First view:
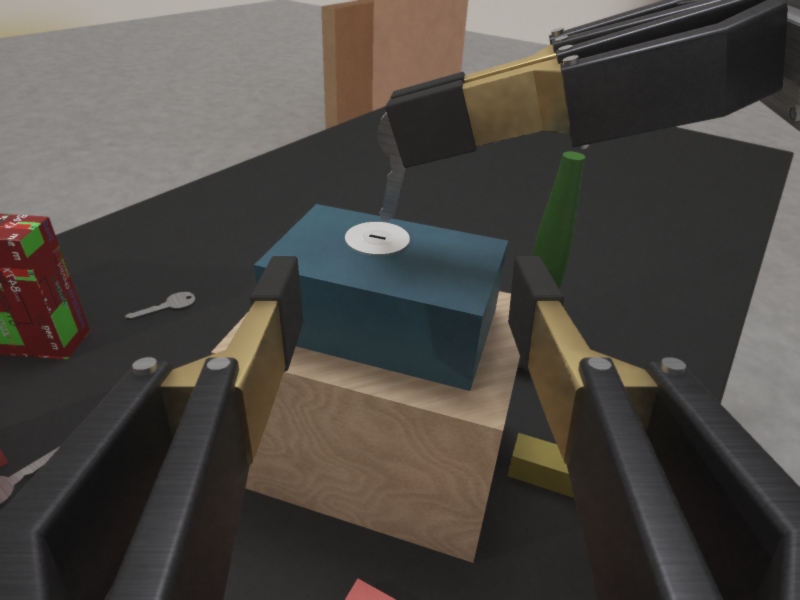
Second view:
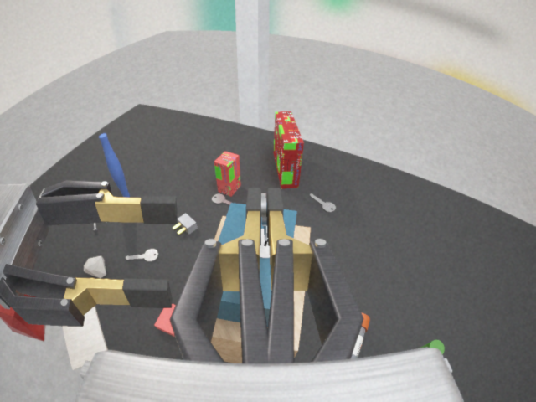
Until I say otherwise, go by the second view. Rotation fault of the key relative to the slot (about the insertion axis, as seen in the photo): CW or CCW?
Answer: CCW

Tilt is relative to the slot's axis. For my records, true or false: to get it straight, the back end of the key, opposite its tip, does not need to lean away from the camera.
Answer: False

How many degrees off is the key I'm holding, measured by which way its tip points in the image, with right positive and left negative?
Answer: 2°

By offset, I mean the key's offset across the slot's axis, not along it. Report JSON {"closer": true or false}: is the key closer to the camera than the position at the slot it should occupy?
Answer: {"closer": true}

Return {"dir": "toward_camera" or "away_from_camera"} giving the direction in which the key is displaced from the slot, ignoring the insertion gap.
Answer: {"dir": "toward_camera"}
